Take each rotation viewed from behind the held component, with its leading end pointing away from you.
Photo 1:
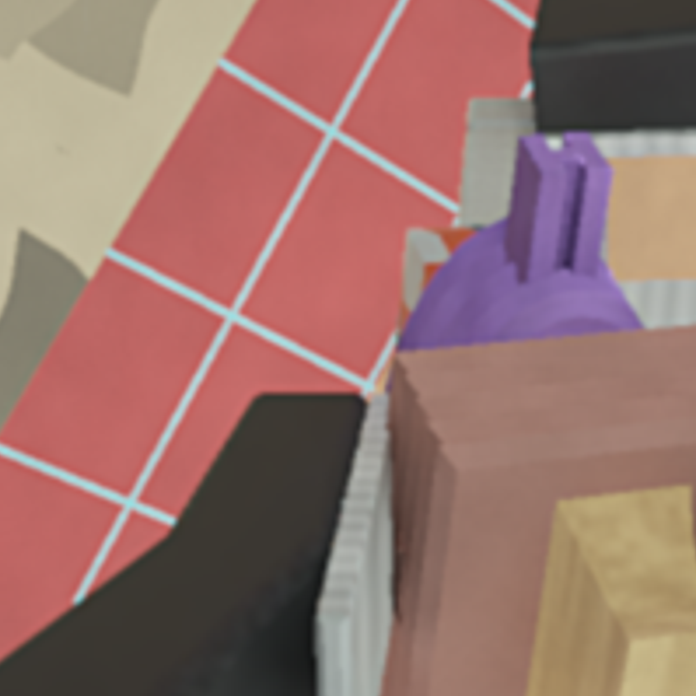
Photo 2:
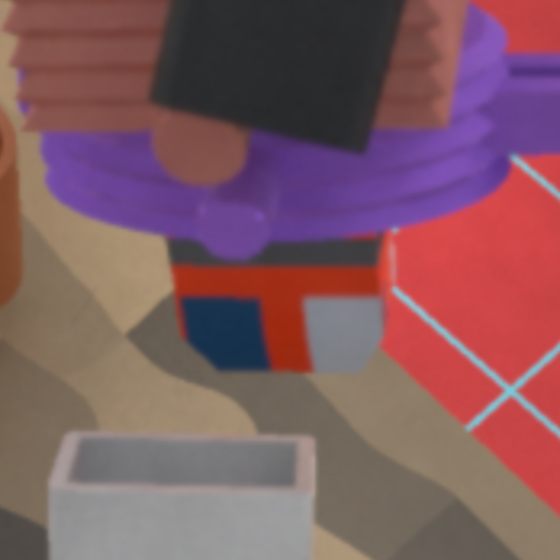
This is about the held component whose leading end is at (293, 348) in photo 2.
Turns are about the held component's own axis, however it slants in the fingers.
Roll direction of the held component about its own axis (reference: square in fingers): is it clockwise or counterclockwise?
clockwise
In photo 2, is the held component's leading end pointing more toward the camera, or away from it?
away
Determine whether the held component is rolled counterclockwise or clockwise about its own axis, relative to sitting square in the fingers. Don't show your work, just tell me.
clockwise
